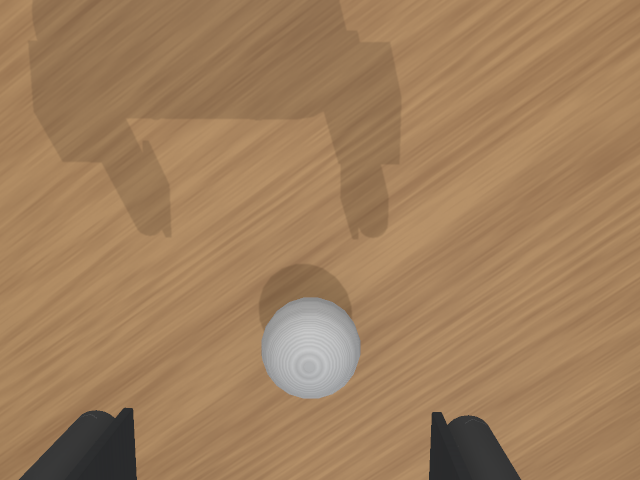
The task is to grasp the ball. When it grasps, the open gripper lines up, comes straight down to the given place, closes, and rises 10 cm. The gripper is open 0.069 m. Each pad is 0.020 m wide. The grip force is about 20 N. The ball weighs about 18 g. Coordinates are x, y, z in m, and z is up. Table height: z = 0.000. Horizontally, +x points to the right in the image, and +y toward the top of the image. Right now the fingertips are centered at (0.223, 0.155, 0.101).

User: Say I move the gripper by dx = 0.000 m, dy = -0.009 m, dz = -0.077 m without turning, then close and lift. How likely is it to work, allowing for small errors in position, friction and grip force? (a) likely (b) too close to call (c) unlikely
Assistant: b

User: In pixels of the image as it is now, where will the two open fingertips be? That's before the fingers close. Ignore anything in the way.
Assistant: (209, 358) and (388, 360)
